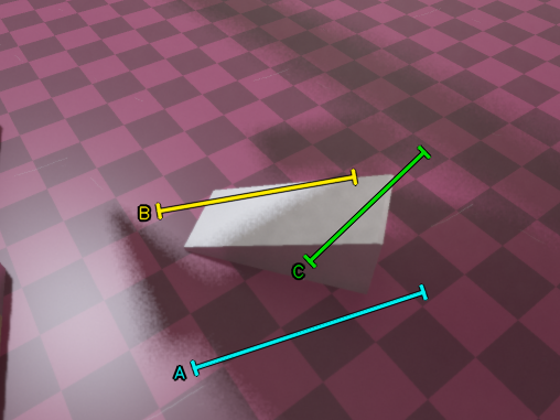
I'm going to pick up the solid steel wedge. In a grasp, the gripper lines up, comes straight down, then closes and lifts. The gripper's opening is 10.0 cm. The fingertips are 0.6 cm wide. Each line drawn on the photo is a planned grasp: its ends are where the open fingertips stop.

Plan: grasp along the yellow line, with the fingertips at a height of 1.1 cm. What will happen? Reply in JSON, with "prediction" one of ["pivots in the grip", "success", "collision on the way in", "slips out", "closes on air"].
{"prediction": "slips out"}
